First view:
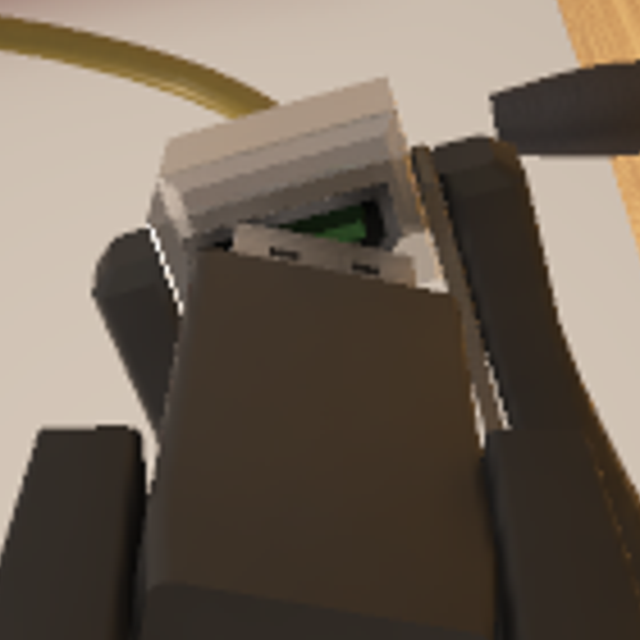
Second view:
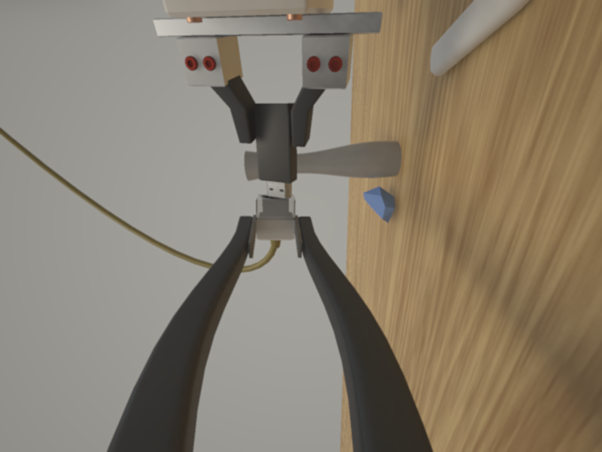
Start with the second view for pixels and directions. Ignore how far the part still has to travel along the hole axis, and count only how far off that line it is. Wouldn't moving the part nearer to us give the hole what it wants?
No

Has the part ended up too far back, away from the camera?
No

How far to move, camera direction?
1.1 mm away from the camera.

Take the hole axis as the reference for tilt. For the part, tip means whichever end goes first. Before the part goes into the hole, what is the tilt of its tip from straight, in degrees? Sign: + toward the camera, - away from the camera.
-3.7°

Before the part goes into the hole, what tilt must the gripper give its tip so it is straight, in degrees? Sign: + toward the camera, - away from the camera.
+3.7°

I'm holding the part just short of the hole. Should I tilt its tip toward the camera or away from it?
Toward the camera.

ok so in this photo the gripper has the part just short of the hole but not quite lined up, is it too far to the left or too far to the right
too far to the right

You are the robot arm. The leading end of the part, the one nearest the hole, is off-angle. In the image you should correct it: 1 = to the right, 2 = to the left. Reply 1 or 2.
2

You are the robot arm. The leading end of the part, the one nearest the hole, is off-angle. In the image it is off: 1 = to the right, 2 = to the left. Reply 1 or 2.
1

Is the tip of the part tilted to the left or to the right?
The tip is tilted to the right.

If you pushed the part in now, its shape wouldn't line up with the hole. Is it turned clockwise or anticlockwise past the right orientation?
It's turned clockwise past it.

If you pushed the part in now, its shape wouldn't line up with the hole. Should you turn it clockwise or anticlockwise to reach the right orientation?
Turn it anticlockwise.

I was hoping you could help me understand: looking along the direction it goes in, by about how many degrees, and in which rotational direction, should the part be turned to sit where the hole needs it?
27.9° counterclockwise
